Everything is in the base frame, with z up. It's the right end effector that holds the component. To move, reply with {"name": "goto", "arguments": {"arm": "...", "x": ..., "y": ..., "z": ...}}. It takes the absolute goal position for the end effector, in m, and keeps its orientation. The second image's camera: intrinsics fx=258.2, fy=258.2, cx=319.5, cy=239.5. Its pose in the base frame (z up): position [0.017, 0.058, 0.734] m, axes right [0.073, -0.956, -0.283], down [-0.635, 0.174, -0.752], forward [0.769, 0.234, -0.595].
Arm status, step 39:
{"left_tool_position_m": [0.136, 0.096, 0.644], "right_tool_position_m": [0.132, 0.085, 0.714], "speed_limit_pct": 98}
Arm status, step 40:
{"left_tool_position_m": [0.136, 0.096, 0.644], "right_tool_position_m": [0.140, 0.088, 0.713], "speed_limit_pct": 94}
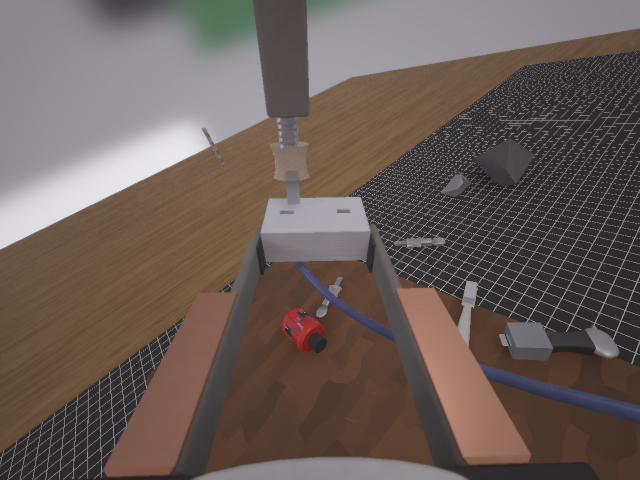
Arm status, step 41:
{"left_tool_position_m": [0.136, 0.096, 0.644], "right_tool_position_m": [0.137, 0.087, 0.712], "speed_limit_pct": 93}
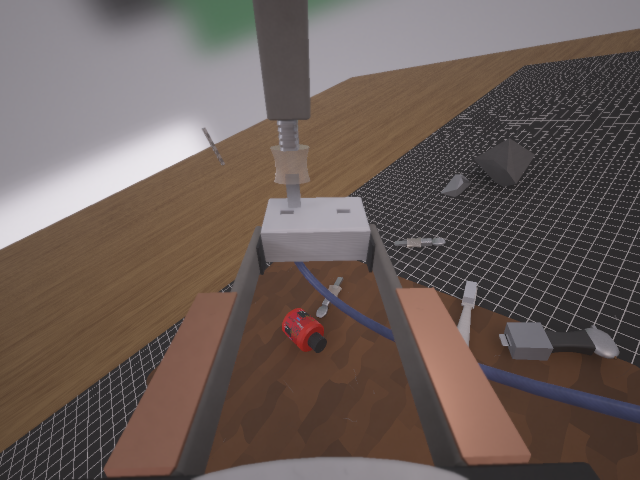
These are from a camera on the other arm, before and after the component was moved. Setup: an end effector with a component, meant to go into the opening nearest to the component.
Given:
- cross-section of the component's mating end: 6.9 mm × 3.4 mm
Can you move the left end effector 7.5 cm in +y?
{"name": "goto", "arguments": {"arm": "left", "x": 0.136, "y": 0.171, "z": 0.644}}
